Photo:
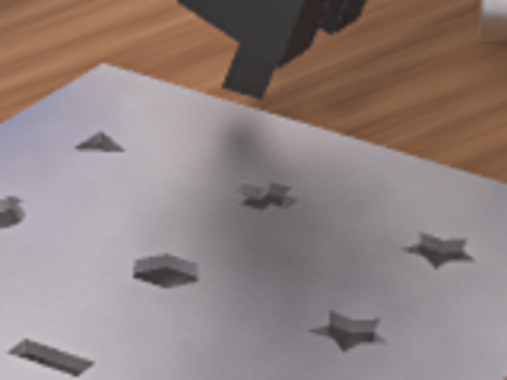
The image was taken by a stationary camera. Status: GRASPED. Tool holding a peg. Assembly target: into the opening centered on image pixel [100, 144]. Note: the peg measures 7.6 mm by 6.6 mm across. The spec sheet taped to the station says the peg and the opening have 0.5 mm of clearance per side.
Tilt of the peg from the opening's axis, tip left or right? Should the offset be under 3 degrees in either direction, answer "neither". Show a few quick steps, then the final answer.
Tip at (241, 87)
10 mm back along its center line: (260, 41)
If it were straight, that would be at (245, 34)
The difference has a component of 15.4 px right
At about 5.74 px/mm, that's 15.4 / 5.74 = 2.7 mm
Its tail end leans asin(2.7 / 10) = 16° that way, so its tip points left
Final answer: Left

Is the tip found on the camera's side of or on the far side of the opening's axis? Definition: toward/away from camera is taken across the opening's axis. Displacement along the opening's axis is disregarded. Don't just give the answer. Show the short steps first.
Tip at (241, 87), opening at (100, 144)
Gap along the axis ≈ 3.7 mm
Pushed straight in, it lands at (240, 106)
Its miss has a component of 46.7 px away from the camera
Scale that way ≈ 2.42 px/mm
Offset = 46.7 / 2.42 = 19.3 mm
Final answer: Far side

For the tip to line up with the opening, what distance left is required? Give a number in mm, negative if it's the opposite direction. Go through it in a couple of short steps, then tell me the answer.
Tip at (241, 87), opening at (100, 144)
Gap along the axis ≈ 3.7 mm
Pushed straight in, it lands at (240, 106)
Its miss has a component of 138.0 px right
Scale that way ≈ 5.78 px/mm
Offset = 138.0 / 5.78 = 23.9 mm
Final answer: 23.9

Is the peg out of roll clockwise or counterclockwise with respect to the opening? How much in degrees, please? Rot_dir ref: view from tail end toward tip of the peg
Unclear from this view: somewhere between 16 degrees clockwise and 19 degrees counterclockwise. I'd look again from closer, or from another side.

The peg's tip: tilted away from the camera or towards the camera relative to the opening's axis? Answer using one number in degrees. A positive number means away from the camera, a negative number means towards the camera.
8

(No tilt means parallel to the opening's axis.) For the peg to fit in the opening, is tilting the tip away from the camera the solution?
No

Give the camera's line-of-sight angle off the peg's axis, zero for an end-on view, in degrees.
60 degrees

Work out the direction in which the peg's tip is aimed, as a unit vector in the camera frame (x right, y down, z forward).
[-0.38, 0.71, 0.60]

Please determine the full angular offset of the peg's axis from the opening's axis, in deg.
18 degrees
